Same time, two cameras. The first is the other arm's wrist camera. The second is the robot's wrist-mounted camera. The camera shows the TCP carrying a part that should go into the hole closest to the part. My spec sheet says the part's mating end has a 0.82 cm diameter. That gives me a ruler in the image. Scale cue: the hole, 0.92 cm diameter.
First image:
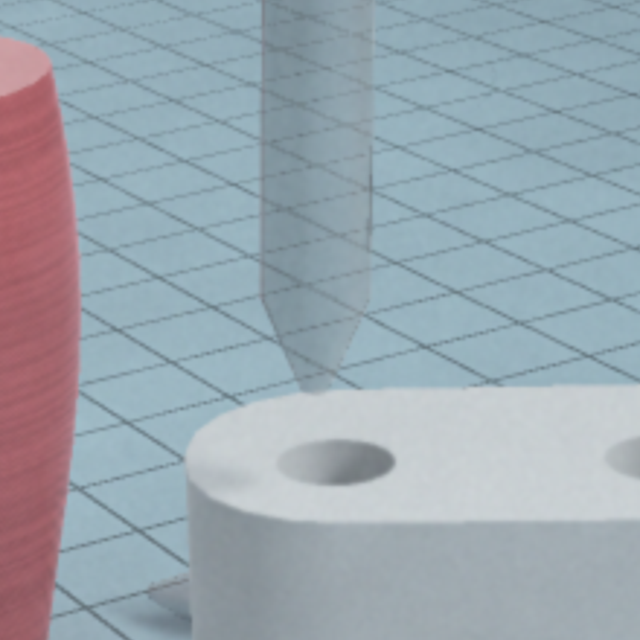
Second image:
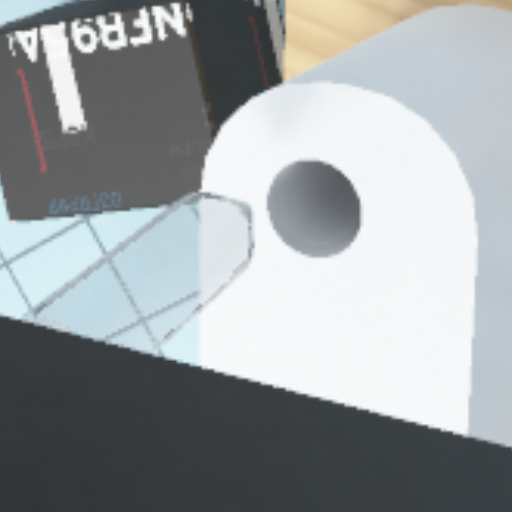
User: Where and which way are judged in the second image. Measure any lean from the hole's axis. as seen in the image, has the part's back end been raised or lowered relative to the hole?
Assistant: it's been lowered.
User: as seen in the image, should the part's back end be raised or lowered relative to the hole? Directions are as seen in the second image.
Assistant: it should be raised.
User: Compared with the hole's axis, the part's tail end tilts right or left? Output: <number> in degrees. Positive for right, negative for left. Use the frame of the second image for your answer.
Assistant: 4
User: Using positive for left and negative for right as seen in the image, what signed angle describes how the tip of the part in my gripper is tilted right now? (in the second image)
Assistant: 4°
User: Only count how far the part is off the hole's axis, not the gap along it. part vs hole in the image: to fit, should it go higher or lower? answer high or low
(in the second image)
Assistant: low
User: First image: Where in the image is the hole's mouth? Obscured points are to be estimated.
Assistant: (335, 462)
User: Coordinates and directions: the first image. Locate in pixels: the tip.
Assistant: (314, 390)
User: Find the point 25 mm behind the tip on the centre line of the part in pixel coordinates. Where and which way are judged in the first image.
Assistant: (317, 64)
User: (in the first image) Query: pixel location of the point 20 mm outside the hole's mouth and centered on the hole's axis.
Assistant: (330, 217)
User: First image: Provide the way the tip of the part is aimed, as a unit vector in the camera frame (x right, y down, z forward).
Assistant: [0.04, 0.94, 0.34]
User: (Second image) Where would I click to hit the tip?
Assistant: (241, 211)
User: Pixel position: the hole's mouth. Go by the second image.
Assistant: (313, 209)
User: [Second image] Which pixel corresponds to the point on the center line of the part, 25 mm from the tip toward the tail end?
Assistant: (114, 315)
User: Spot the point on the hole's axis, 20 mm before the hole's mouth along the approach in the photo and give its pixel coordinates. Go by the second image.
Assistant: (213, 277)
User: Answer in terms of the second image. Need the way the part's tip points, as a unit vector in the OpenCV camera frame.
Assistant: [0.45, -0.30, 0.84]
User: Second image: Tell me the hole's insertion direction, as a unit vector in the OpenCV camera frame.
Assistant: [0.51, -0.27, 0.82]
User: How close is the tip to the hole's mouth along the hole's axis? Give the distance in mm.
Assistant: 7.4 mm
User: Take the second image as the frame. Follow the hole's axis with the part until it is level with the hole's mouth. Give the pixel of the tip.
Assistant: (277, 189)
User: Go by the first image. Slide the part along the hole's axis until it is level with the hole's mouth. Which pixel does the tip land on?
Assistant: (316, 481)
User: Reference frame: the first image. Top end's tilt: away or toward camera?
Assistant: away
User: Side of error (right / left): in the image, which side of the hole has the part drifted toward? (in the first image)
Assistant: Left
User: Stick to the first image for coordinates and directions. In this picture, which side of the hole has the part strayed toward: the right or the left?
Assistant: It has strayed toward the left.
